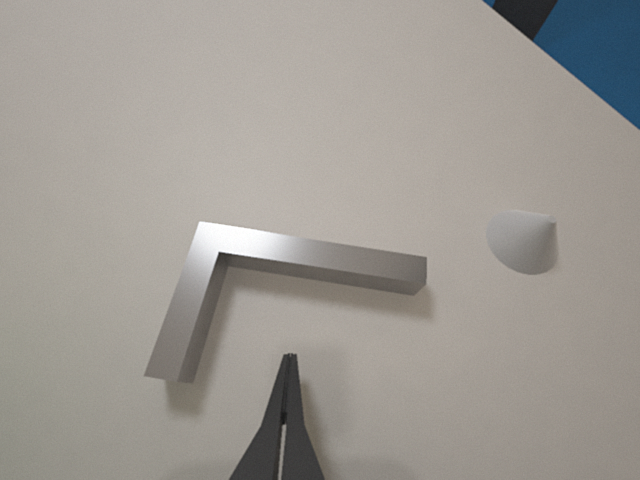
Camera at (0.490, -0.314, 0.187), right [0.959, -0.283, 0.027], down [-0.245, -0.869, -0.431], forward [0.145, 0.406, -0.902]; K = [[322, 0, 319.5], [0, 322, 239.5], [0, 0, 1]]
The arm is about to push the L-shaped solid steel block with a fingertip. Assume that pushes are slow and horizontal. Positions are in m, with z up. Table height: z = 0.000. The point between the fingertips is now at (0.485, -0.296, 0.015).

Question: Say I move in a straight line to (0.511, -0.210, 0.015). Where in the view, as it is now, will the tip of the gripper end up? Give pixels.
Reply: (297, 205)

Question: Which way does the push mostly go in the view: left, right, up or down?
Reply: up

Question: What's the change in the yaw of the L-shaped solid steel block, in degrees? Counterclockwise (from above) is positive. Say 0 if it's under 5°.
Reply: 24
